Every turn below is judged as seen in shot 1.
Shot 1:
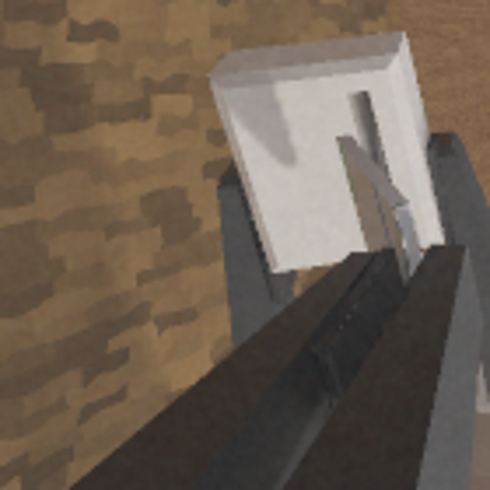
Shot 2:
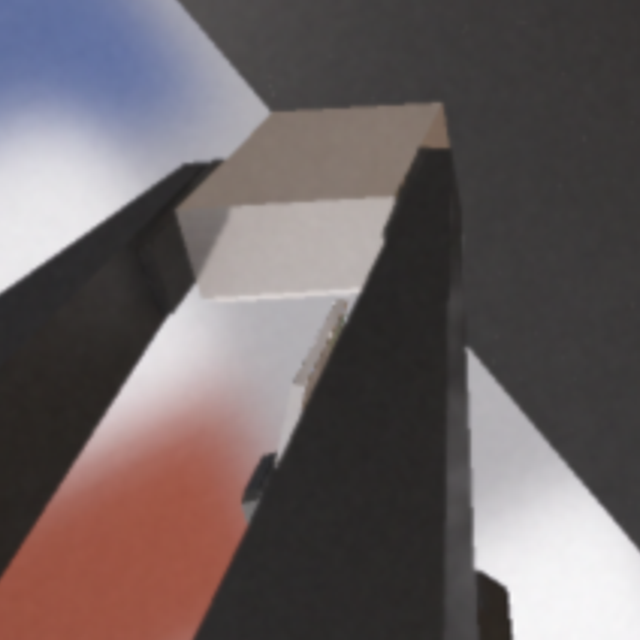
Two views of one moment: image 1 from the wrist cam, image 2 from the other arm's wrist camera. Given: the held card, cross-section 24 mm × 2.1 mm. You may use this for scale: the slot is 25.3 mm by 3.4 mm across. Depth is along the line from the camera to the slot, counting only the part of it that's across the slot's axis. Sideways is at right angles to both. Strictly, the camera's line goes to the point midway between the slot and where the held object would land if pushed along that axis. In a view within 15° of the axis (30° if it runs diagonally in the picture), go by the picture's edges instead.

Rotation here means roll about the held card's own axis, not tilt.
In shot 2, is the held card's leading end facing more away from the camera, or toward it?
toward
